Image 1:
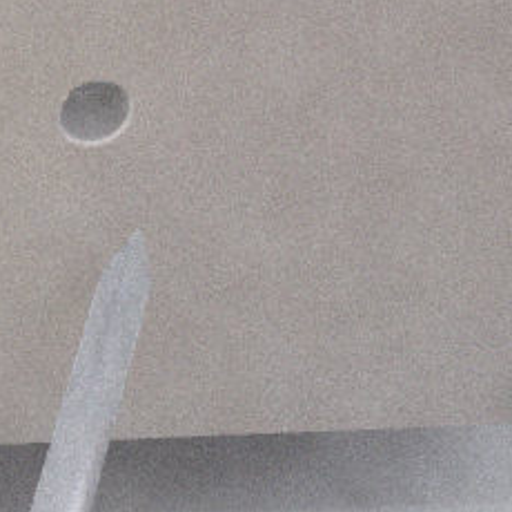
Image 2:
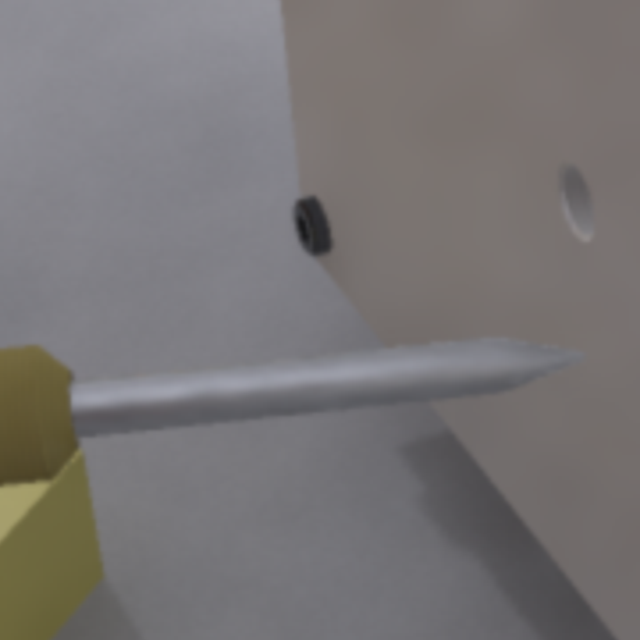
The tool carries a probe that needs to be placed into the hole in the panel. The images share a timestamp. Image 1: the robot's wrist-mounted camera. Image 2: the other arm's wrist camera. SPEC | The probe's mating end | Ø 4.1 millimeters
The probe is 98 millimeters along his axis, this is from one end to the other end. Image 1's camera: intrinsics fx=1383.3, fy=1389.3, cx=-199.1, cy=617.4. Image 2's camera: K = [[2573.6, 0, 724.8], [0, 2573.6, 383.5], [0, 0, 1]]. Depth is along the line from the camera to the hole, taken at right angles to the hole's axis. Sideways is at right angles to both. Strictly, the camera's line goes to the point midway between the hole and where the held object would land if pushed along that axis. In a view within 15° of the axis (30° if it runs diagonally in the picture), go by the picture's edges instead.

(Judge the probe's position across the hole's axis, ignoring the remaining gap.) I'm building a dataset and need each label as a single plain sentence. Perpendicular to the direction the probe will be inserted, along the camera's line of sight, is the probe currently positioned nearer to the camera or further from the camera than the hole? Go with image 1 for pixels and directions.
It is positioned further from the camera.
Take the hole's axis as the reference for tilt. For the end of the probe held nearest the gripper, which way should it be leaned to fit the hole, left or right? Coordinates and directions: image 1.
right
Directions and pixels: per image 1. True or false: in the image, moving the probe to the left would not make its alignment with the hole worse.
True
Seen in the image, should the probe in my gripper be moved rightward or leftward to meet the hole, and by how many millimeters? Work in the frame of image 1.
Leftward, 1.4 mm
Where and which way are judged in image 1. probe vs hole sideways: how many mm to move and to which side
1.4 mm, left
